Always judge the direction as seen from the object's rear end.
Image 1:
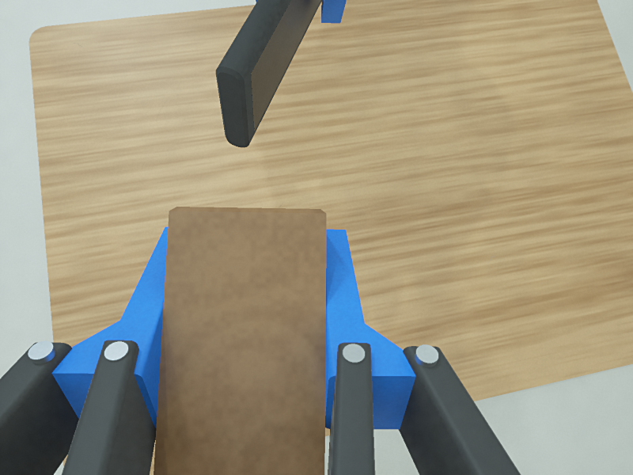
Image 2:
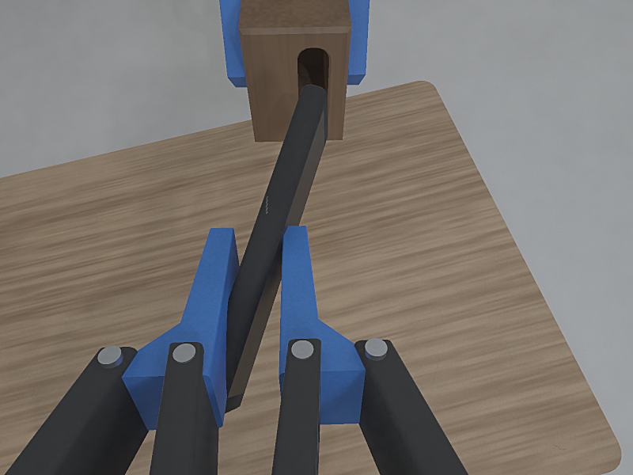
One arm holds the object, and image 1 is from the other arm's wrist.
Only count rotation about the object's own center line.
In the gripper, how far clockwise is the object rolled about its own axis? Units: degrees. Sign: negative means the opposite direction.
-2.9
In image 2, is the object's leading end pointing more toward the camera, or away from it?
away
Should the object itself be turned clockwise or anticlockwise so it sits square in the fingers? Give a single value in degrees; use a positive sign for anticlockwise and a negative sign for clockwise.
-2.9
